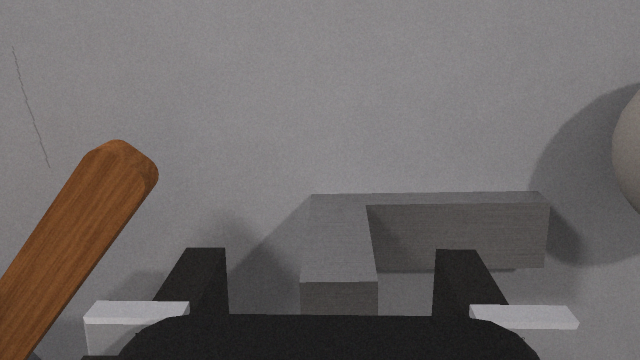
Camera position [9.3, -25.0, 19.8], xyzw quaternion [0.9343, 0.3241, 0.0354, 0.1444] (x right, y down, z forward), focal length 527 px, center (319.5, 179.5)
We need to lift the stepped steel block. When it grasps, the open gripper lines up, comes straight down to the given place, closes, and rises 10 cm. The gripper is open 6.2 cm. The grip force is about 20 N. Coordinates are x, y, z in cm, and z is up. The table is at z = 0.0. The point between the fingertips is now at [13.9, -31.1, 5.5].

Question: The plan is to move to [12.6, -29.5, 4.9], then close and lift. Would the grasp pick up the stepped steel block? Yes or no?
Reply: No

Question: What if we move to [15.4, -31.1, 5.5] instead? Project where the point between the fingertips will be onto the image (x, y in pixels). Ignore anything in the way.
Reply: [368, 310]

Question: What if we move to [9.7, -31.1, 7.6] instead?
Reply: [196, 228]

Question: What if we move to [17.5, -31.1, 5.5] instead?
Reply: [419, 347]
